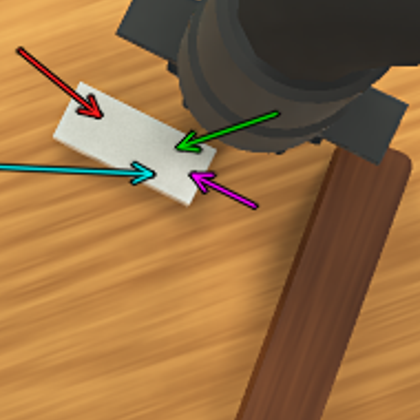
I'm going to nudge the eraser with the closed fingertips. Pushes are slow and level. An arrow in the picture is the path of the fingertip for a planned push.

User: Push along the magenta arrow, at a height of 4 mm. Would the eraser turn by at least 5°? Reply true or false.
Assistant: false
